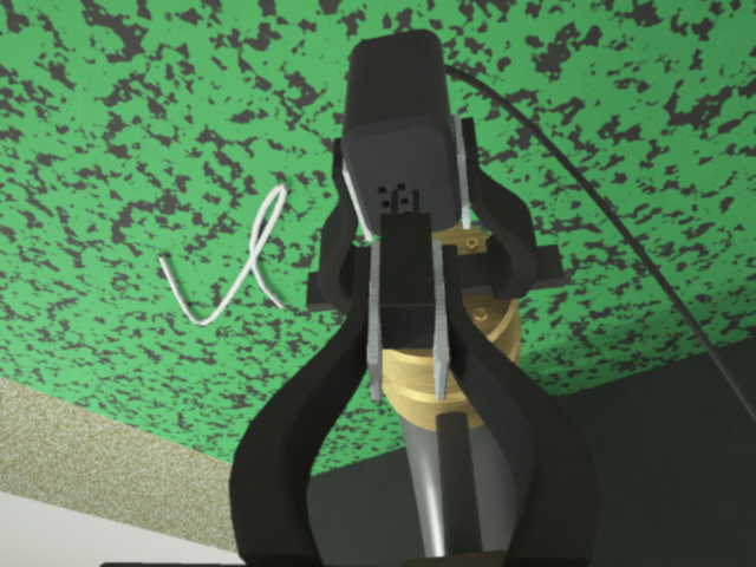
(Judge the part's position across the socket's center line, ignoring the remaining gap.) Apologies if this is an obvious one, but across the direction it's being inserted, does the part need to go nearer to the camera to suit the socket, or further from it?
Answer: further

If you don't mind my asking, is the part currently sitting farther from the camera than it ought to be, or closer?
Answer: closer

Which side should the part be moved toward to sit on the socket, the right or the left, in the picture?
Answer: left

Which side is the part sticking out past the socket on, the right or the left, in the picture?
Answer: right

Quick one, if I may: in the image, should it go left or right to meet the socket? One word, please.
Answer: left

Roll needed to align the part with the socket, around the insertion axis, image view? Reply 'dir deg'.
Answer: ccw 9

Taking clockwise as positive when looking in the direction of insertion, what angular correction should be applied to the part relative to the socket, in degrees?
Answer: -9°
